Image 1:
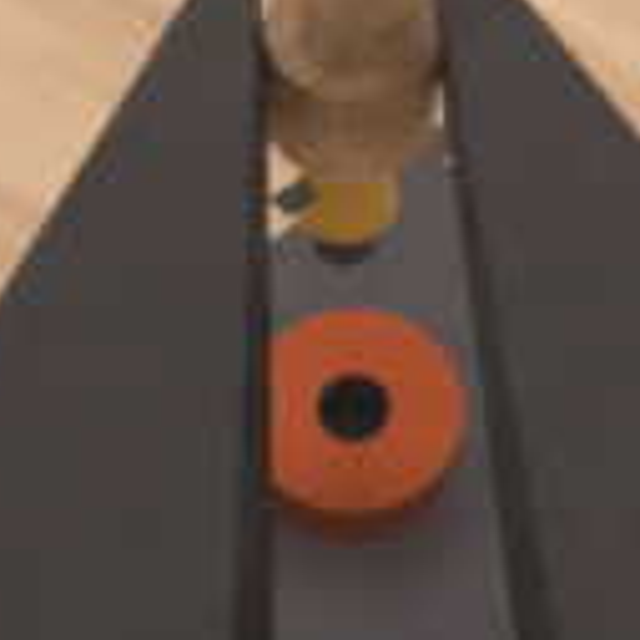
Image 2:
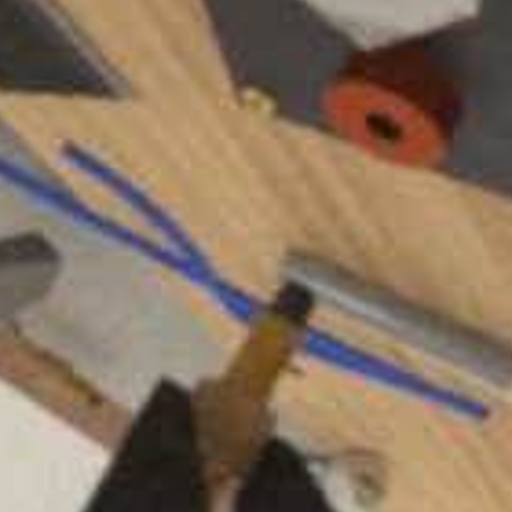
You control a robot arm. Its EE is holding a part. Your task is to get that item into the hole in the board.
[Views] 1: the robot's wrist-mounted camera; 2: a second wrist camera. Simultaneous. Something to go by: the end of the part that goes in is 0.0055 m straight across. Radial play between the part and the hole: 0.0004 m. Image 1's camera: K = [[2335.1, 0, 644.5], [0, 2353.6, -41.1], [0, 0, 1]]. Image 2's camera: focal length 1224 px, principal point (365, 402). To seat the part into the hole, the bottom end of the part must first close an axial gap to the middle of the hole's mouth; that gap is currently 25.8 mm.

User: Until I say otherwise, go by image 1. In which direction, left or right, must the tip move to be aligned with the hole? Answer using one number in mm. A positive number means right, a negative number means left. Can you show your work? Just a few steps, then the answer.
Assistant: Tip at (343, 240), hole at (354, 407)
Gap along the axis ≈ 25.8 mm
Pushed straight in, it lands at (337, 386)
Its miss has a component of 17.4 px left
Scale that way ≈ 11.99 px/mm
Offset = 17.4 / 11.99 = 1.5 mm
Answer: 1.5
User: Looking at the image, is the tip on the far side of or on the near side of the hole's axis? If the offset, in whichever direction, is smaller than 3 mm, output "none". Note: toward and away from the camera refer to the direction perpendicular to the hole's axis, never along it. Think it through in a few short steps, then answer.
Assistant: Image 1: tip at (343, 240), hole at (354, 407)
Image 2: tip at (301, 290), hole at (383, 127)
Let g be the gap along the axis, d the offset away from image 1's camera, and s the offset to the right in image 1
s ≈ -1.5 mm
In image 1 it looks 12.2 mm out along the axis: 0.41 g + 0.91 d + 0.01 s = 12.2
In image 2 it looks 23.7 mm out along the axis: 0.88 g + 0.45 d - 0.16 s = 23.7
Solving: g = 25.7 mm, d = 1.8 mm
Answer: none
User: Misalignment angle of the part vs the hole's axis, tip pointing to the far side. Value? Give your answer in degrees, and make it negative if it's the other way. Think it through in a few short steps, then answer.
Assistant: Tip at (343, 240)
20 mm back along its center line: (351, 87)
If it were straight, that would be at (348, 100)
The difference has a component of 13.8 px to the far side
At about 12.58 px/mm, that's 13.8 / 12.58 = 1.1 mm
Its back end leans asin(1.1 / 20) = 3° that way, so its tip points to the near side
Answer: -3
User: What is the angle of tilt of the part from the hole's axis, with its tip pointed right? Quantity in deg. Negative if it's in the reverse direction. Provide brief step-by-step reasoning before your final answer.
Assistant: Tip at (343, 240)
20 mm back along its center line: (351, 87)
If it were straight, that would be at (348, 100)
The difference has a component of 1.5 px right
At about 14.72 px/mm, that's 1.5 / 14.72 = 0.1 mm
Its back end leans asin(0.1 / 20) = 0° that way
Answer: 0
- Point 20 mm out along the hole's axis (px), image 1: (359, 299)
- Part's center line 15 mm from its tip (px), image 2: (246, 385)
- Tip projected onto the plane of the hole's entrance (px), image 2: (384, 137)
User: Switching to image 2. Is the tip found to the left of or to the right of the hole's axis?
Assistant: Right
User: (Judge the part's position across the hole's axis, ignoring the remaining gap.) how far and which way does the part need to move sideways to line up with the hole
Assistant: 0.7 mm left
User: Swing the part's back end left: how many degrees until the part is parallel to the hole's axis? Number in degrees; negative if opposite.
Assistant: -1
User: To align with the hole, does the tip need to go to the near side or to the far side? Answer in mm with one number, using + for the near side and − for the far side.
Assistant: 2.3
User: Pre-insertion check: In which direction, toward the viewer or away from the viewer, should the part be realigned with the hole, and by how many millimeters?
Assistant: Toward the viewer, 2.3 mm
